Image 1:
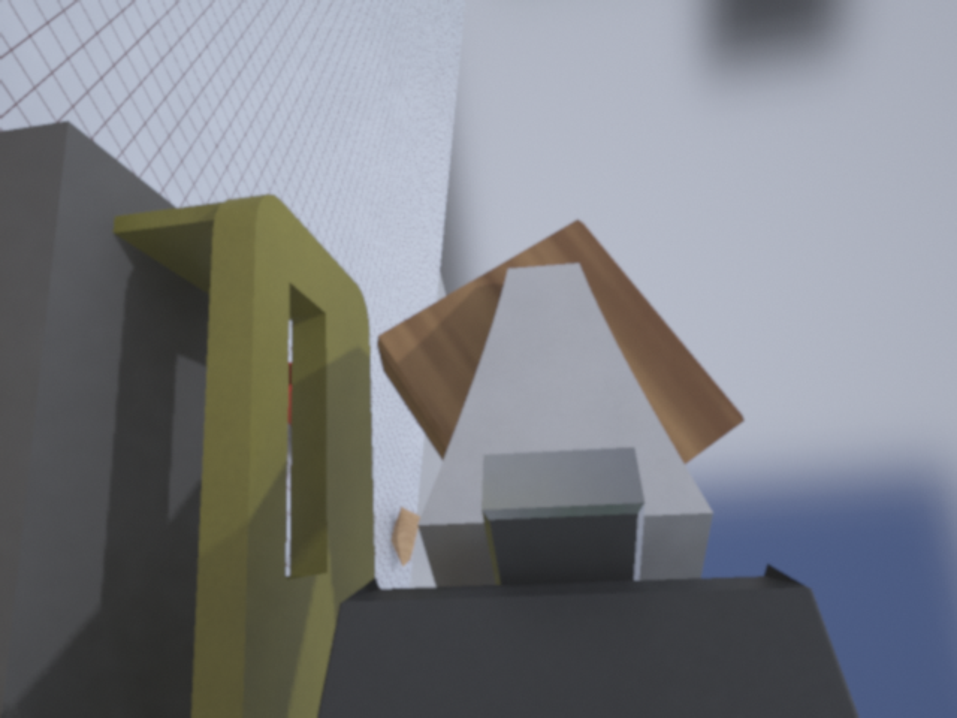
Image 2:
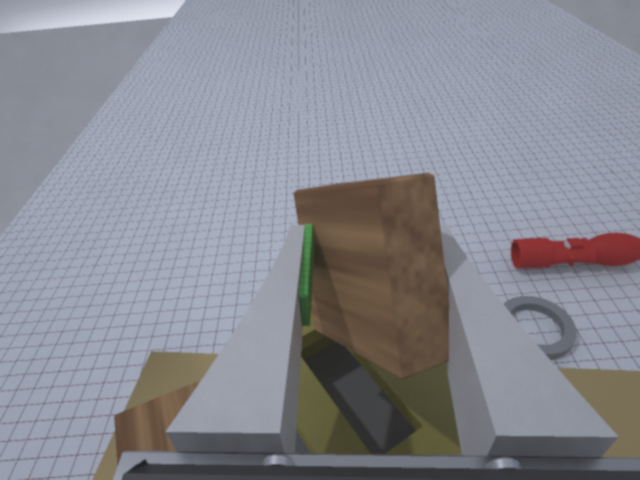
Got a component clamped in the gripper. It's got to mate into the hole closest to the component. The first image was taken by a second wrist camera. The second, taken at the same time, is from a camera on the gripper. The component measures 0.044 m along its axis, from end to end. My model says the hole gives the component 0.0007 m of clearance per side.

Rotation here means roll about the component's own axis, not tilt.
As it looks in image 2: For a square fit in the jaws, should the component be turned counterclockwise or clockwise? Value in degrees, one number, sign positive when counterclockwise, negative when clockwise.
-29
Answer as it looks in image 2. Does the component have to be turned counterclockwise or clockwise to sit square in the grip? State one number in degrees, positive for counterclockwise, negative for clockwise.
-29
